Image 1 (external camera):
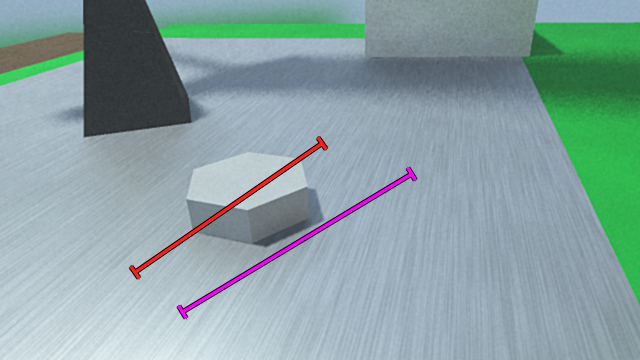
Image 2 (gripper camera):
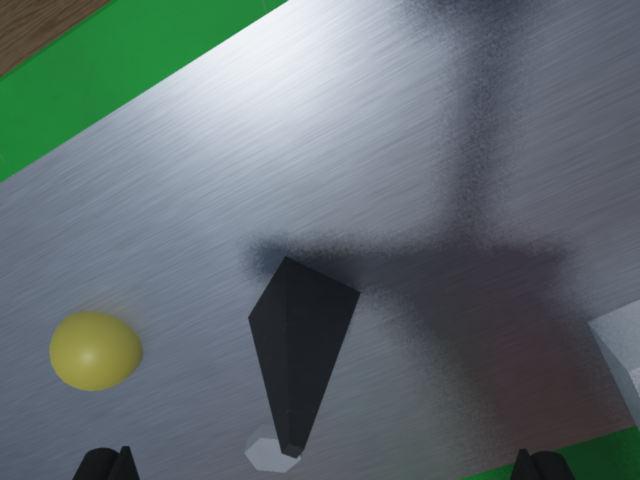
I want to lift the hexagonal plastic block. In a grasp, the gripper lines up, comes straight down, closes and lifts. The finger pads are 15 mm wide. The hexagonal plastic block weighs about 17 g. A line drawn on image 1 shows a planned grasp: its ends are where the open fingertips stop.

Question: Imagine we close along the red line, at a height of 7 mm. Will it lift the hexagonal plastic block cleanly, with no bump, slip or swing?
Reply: Yes
